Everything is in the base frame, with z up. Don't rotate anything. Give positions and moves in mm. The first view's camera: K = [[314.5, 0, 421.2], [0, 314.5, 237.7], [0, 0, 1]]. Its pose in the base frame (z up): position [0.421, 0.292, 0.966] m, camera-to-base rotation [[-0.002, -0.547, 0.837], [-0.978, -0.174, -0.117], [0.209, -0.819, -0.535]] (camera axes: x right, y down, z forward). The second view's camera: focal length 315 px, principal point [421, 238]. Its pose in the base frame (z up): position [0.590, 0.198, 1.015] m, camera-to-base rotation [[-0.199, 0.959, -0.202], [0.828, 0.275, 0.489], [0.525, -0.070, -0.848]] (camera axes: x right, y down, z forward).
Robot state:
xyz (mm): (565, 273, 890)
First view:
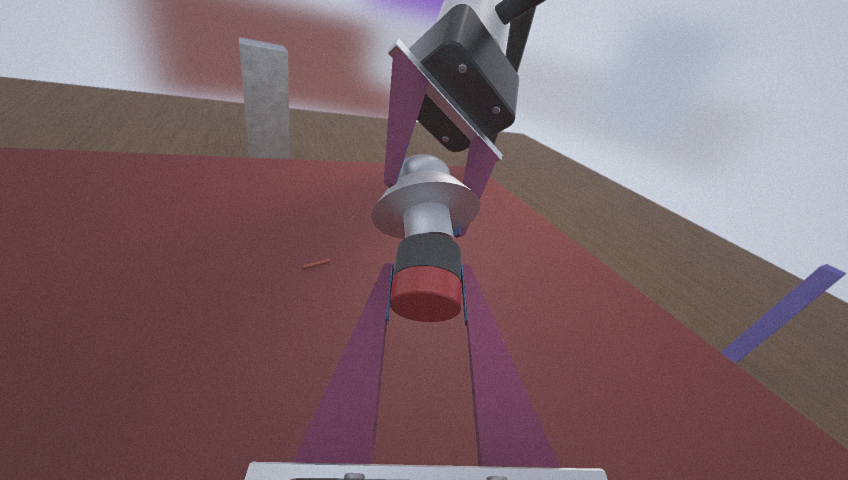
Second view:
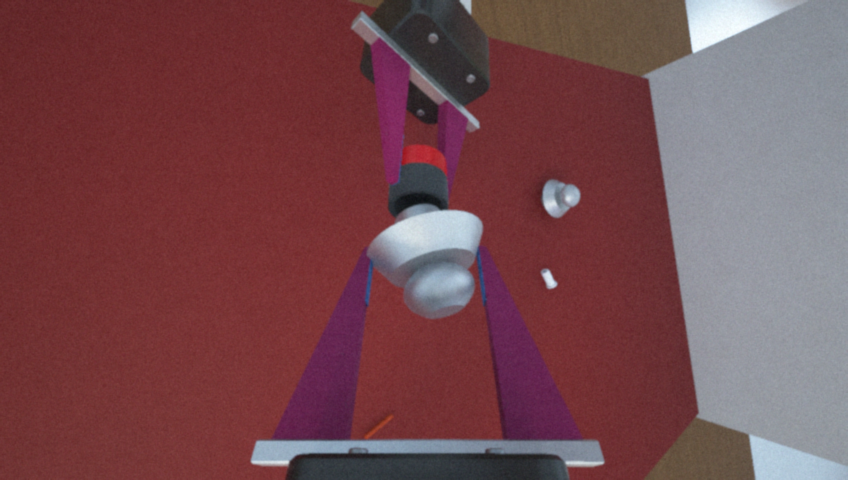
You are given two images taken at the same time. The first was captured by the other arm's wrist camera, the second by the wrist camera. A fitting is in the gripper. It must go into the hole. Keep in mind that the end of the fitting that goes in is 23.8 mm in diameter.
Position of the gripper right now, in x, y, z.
(565, 273, 890)
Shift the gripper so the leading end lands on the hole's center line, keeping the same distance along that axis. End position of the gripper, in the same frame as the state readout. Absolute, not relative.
(565, 273, 890)
